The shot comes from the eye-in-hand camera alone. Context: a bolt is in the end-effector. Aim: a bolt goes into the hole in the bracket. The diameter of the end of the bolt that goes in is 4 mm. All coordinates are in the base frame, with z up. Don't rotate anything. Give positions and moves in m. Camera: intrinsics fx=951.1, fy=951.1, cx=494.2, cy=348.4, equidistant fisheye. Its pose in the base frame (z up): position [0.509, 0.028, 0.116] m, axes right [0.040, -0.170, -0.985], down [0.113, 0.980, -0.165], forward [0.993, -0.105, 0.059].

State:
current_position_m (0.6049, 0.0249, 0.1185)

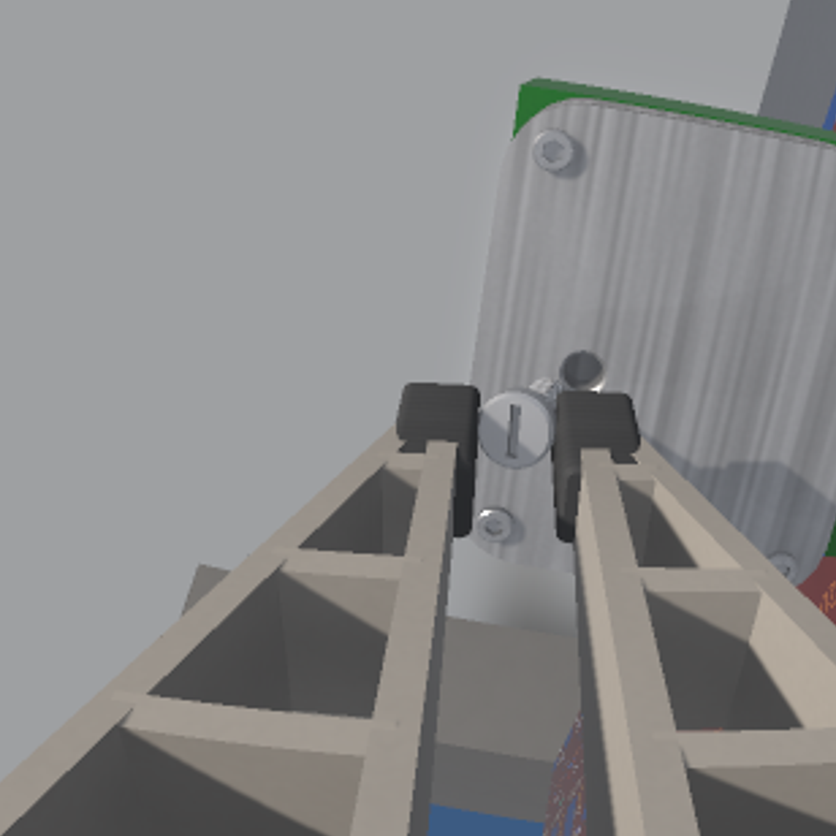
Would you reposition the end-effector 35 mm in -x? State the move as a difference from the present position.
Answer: (-0.0350, 0.0000, 0.0000)
